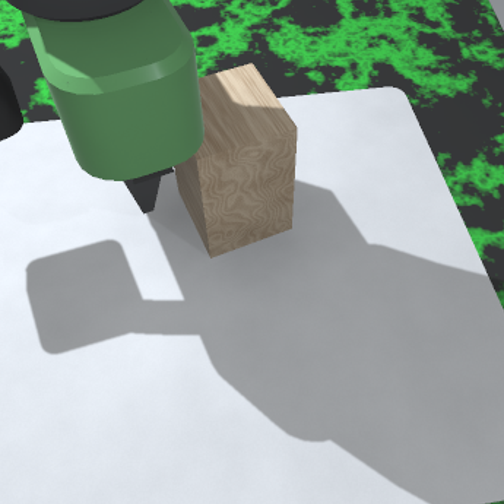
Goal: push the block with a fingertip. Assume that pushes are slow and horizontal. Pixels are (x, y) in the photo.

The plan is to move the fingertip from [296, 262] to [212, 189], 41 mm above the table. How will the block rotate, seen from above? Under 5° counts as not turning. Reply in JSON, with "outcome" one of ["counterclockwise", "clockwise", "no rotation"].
{"outcome": "clockwise"}
